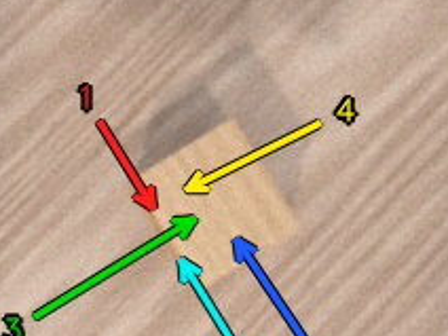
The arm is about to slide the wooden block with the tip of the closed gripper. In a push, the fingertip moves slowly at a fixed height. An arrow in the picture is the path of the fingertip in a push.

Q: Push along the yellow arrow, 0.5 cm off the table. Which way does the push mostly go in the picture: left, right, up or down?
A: left

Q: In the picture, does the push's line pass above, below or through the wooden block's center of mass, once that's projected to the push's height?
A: Above it

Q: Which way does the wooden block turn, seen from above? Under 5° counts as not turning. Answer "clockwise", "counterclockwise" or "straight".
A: counterclockwise
